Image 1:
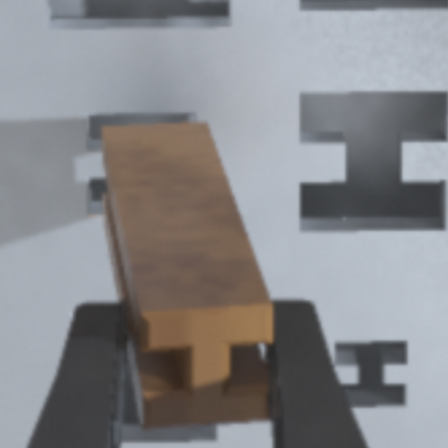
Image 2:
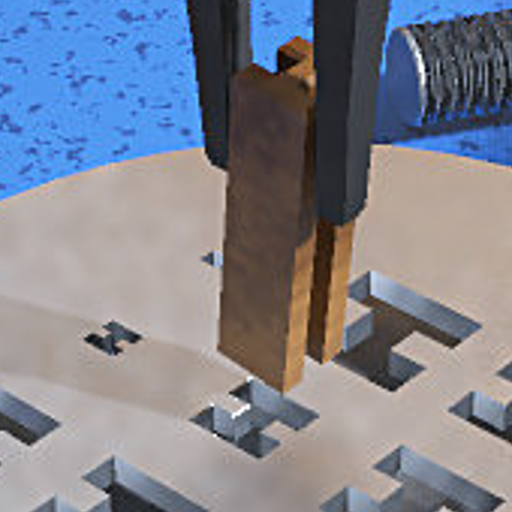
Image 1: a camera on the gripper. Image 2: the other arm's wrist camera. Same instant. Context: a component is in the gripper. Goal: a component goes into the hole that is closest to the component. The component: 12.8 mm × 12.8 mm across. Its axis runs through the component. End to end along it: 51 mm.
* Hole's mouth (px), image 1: (141, 164)
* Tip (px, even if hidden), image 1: (154, 170)
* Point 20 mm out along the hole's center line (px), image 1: (137, 221)
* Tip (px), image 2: (278, 355)
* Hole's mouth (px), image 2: (255, 417)
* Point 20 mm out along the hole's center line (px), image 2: (255, 308)
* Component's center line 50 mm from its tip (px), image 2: (301, 79)
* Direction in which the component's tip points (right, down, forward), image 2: [-0.05, 0.73, 0.68]
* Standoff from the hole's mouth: 10.9 mm
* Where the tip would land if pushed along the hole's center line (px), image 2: (278, 413)
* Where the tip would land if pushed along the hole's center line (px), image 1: (155, 142)
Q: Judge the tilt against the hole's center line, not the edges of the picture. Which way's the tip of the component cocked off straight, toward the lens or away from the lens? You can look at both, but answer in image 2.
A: Away
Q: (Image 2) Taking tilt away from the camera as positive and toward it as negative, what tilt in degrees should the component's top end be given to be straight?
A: +7°
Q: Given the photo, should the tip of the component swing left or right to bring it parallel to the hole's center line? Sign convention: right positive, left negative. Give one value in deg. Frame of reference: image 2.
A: 3
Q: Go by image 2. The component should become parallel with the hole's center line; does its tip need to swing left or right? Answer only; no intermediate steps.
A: Right
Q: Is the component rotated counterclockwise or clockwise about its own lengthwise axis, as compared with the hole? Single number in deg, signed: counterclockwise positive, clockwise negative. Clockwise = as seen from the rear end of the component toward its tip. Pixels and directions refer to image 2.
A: 0
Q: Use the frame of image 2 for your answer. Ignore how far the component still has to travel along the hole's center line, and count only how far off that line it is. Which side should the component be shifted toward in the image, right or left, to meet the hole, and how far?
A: Left, 3.5 mm
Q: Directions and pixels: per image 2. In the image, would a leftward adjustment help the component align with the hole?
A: Yes
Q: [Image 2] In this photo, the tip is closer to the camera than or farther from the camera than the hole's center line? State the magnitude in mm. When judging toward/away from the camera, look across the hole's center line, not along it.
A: Farther, 1.0 mm
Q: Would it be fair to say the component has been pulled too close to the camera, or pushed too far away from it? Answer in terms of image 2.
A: pushed
